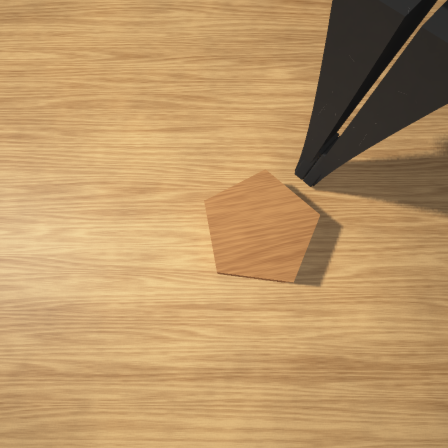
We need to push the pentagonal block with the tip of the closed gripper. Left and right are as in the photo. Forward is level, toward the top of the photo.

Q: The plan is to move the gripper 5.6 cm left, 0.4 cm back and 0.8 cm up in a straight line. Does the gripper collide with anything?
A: Yes.
